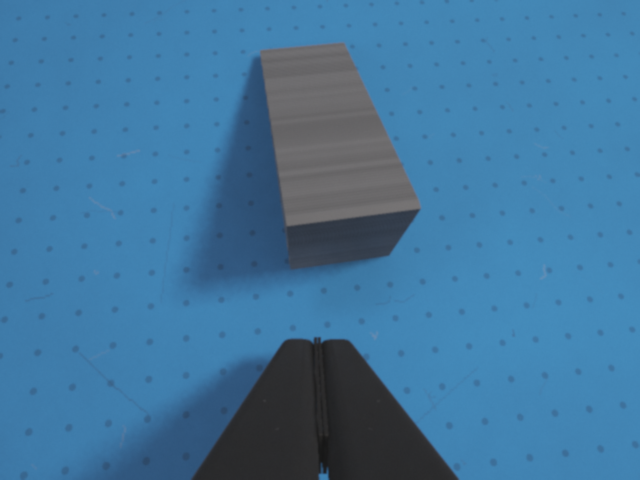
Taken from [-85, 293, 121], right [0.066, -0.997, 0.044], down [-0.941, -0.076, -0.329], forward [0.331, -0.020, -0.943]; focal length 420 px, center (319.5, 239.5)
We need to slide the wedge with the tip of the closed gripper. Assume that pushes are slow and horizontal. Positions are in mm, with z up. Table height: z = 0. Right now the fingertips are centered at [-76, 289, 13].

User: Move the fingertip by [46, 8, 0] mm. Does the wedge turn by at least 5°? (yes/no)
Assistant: yes

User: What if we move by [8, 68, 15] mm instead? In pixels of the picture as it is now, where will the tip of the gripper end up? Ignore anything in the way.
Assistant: [12, 284]

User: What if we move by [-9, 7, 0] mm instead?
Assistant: [285, 389]
